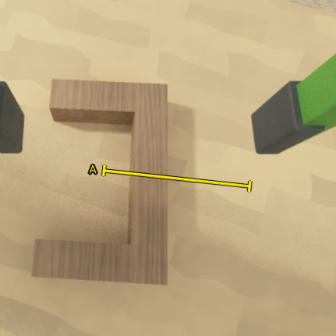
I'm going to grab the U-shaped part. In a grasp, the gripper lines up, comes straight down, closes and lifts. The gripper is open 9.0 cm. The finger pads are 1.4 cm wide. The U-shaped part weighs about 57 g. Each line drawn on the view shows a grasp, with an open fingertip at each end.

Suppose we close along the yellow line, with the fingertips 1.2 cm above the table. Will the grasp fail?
No
